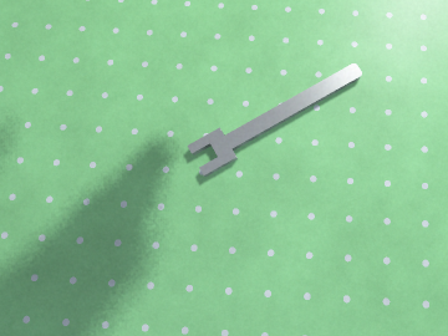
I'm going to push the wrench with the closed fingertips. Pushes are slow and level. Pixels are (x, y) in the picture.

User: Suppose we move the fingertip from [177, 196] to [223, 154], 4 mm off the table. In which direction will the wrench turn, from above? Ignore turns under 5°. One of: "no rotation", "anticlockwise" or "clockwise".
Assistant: no rotation
